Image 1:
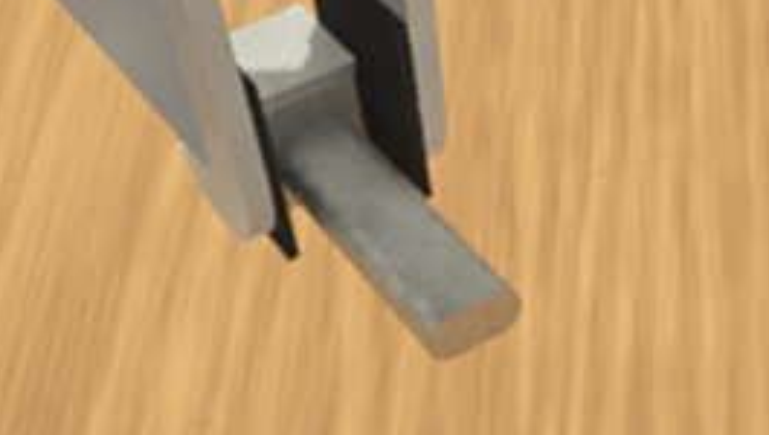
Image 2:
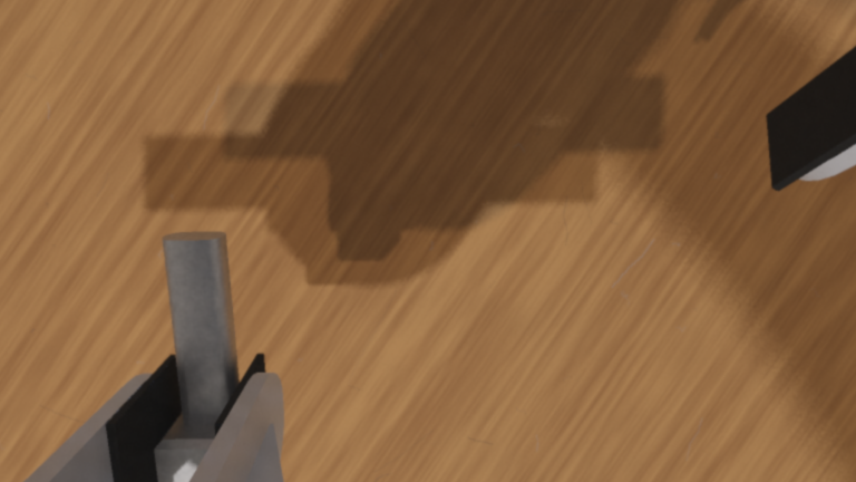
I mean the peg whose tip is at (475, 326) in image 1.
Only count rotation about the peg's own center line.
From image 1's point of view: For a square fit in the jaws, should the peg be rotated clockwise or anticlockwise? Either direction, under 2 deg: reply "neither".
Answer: neither
